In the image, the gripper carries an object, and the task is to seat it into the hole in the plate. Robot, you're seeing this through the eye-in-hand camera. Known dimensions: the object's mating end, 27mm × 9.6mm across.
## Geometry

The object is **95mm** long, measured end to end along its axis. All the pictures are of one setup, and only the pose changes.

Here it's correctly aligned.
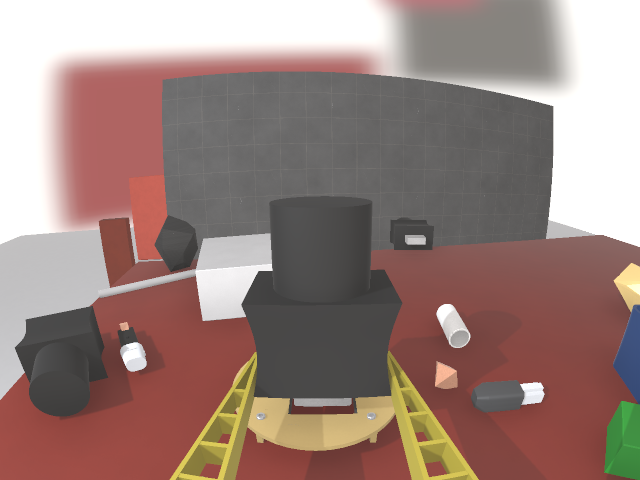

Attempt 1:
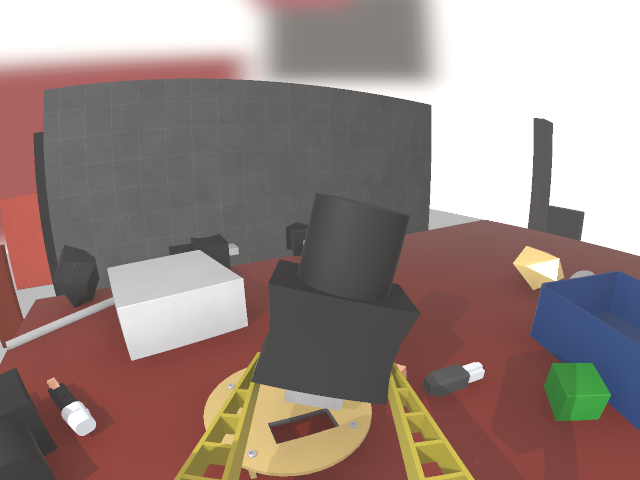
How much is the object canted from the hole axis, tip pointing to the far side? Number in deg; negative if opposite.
-3
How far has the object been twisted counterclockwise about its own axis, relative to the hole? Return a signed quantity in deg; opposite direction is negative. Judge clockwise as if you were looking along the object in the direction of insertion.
-23
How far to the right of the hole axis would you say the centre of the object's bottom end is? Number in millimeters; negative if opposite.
4.9
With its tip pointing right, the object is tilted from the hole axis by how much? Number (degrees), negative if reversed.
-13
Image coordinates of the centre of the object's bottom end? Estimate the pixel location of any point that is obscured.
[312, 400]

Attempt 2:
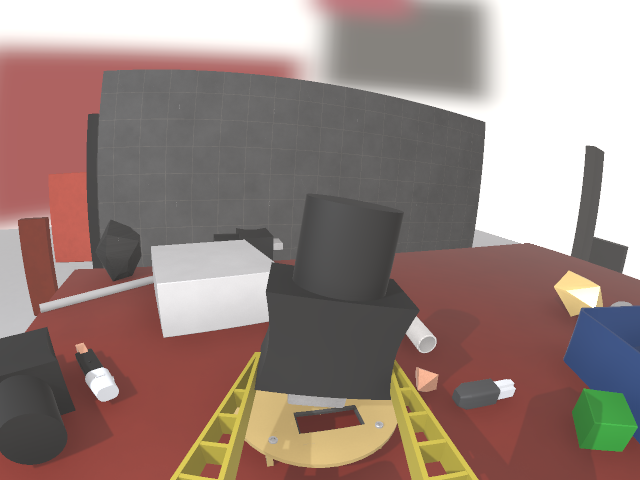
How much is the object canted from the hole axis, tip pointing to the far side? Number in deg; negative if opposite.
-2
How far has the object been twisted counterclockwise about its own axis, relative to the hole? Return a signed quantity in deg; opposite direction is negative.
-10
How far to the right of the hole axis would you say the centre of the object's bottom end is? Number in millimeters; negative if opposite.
-7.5
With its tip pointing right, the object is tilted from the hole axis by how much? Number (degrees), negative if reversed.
-6
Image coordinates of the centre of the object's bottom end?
[315, 400]

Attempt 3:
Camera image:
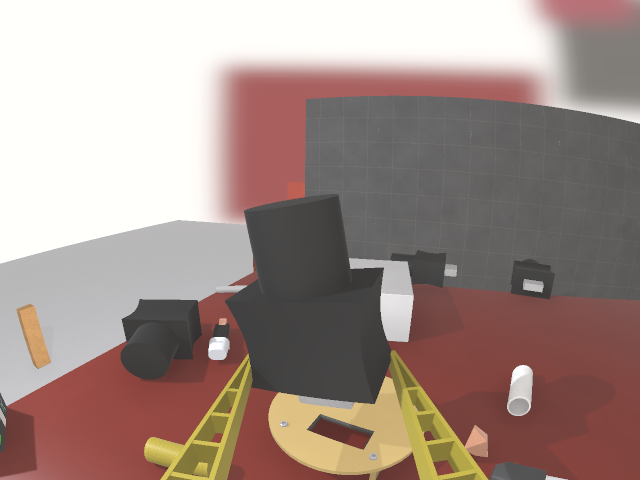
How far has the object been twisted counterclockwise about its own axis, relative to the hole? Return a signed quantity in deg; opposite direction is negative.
6
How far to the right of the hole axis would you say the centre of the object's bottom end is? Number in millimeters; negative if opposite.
-6.7
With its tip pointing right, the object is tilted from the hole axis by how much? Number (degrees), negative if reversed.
10
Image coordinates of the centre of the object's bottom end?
[328, 400]

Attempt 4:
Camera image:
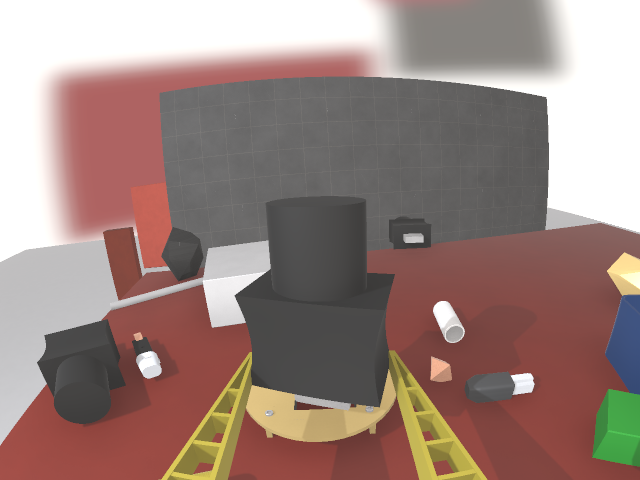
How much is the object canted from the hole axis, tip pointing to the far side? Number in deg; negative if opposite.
-1
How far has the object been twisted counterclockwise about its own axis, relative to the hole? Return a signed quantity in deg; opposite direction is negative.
-17
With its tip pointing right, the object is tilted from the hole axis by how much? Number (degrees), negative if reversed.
-1
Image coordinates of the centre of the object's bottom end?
[324, 400]
